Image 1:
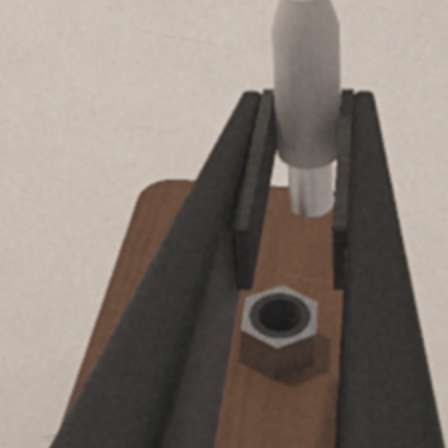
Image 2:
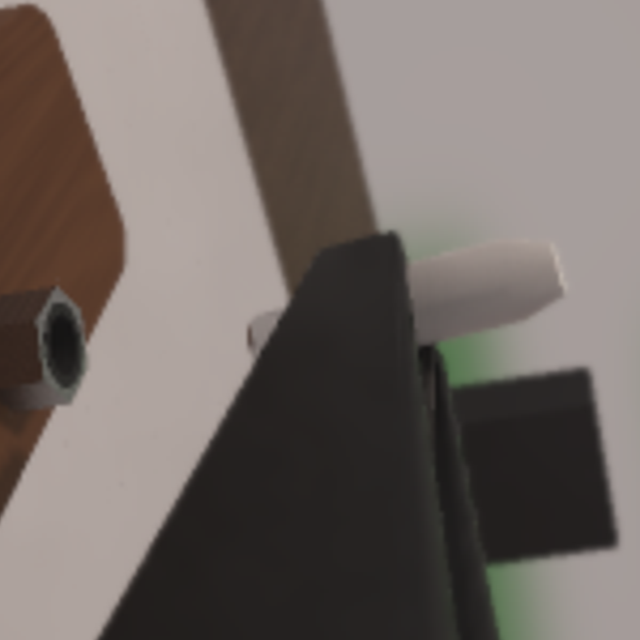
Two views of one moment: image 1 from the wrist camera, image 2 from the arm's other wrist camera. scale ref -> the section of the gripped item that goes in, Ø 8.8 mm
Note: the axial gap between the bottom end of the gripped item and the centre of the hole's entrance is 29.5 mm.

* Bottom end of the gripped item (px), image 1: (311, 208)
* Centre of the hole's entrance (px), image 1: (280, 315)
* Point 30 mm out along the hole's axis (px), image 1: (289, 201)
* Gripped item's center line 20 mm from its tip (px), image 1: (308, 123)
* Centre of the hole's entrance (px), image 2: (63, 344)
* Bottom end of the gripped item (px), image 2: (254, 344)
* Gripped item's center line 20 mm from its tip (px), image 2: (378, 313)
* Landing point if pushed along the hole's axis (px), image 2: (71, 373)
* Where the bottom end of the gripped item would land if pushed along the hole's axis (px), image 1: (301, 320)
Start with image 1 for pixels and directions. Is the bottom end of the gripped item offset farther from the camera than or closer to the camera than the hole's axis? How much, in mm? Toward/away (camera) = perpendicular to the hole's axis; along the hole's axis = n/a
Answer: 1.0 mm closer
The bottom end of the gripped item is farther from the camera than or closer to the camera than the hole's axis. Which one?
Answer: Closer
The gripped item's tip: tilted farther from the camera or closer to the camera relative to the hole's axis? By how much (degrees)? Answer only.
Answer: 0.2° closer
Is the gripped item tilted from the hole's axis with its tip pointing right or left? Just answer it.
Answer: Right
